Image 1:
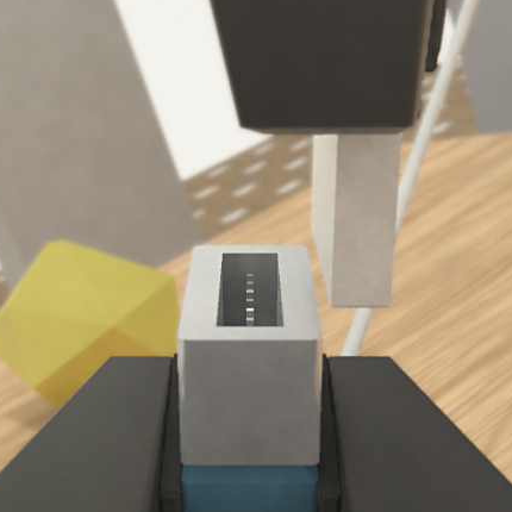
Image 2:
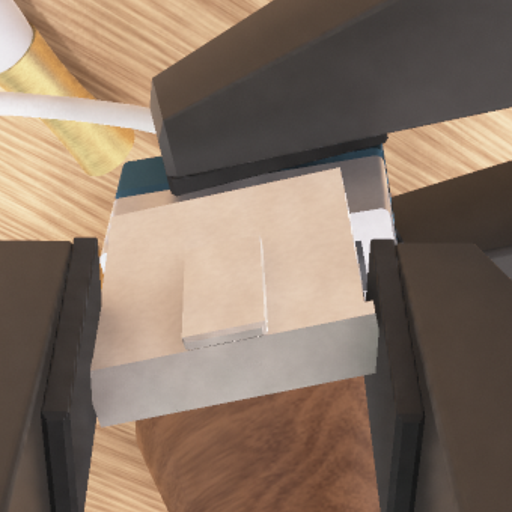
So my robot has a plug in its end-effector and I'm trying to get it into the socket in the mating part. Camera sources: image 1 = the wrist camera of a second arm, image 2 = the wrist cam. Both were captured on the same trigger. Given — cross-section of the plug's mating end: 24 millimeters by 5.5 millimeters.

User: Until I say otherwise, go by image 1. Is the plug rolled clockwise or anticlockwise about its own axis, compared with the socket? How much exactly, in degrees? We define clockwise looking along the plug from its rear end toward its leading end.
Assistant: 1.5 deg anticlockwise

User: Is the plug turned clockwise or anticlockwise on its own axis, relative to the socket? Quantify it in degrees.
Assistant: 1.5 deg anticlockwise

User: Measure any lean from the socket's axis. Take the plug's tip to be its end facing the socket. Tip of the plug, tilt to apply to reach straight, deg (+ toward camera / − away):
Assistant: 3.2°

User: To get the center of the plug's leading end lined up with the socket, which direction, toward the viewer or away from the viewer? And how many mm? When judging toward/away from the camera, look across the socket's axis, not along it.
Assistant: 0.8 mm toward

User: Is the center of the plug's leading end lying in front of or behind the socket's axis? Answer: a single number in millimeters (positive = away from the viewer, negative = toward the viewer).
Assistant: 0.8

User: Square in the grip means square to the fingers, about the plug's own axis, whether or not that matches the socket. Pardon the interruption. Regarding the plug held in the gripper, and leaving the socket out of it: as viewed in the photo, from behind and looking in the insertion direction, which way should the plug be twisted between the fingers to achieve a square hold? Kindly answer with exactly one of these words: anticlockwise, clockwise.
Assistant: clockwise

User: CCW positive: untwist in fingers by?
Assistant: -13.5°

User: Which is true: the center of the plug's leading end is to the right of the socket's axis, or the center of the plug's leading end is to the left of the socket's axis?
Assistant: Right

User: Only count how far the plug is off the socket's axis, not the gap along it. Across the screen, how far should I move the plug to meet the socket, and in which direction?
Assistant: 9.8 mm to the left

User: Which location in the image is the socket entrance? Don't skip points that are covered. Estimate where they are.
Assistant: (250, 286)

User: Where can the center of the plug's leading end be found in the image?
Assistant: (346, 265)

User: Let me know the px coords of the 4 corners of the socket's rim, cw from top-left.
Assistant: (222, 253), (277, 253), (284, 326), (216, 326)

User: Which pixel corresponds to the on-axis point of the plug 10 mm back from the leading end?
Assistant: (350, 167)

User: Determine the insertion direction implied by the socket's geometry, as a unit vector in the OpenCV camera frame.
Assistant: [0.00, 0.91, 0.40]

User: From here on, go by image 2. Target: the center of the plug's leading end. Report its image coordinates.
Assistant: (230, 214)

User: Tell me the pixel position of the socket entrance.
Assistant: (252, 282)

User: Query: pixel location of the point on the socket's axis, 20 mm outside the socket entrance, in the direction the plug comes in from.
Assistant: (246, 390)

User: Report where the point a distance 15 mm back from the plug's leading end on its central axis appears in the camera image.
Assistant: (232, 288)

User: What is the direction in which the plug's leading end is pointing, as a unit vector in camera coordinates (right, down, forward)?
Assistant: [-0.02, -0.55, 0.83]

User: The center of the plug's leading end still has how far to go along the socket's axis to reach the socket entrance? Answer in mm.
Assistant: 2.1 mm

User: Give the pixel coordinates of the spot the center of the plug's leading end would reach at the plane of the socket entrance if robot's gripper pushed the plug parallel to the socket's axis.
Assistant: (231, 204)

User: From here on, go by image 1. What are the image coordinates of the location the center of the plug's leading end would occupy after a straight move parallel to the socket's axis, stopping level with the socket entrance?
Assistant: (345, 285)

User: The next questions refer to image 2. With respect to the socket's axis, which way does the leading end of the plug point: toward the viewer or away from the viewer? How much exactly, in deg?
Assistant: 1.0 deg away

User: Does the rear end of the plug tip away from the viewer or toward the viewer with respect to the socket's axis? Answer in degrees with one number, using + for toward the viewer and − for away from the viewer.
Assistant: 1.0
